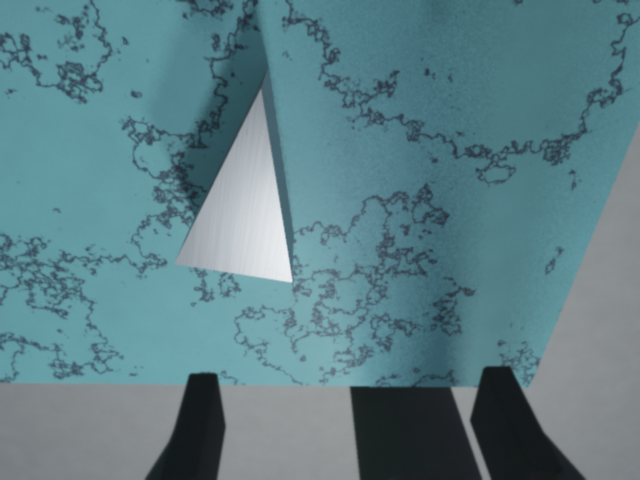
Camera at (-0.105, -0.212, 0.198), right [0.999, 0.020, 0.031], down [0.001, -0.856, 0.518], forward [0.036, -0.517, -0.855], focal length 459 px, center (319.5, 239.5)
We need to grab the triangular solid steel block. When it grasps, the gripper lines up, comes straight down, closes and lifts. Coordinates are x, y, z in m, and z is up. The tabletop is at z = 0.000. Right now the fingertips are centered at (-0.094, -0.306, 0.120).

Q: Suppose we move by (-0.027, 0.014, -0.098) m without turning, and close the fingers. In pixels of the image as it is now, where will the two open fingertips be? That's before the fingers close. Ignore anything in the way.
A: (189, 186) and (343, 184)

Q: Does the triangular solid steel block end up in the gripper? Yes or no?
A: Yes

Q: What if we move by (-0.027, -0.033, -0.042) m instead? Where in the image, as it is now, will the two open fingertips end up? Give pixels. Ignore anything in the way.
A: (173, 368) and (348, 364)

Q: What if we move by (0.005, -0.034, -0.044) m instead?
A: (263, 364) and (434, 361)

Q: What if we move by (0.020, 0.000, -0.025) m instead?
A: (304, 331) and (515, 327)

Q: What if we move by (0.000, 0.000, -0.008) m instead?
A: (227, 376) and (465, 370)
